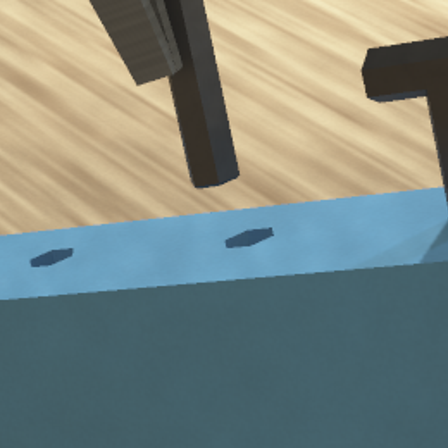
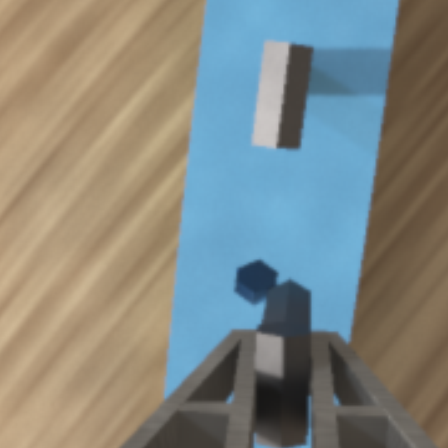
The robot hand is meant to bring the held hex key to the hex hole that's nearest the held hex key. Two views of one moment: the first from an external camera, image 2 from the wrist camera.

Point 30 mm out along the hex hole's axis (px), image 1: (203, 48)
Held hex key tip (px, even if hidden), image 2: (289, 302)
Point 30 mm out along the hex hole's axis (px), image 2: (254, 328)
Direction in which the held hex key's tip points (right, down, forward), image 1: [0.27, 0.88, 0.38]
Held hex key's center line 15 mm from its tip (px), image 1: (194, 83)
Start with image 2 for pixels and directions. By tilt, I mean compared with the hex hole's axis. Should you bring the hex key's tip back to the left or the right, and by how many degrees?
The left, 3°
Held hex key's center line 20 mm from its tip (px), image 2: (286, 334)
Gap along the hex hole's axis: 11.3 mm
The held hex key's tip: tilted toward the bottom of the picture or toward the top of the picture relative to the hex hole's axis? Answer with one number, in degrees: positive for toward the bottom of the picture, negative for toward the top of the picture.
1
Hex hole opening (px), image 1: (249, 237)
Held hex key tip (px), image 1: (215, 181)
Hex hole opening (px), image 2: (256, 282)
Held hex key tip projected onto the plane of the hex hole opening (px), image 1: (233, 251)
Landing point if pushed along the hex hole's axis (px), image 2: (288, 286)
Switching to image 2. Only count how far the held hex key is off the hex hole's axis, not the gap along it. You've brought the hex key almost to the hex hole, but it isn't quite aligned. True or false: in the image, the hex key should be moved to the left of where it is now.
True
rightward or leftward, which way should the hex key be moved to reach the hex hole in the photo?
leftward
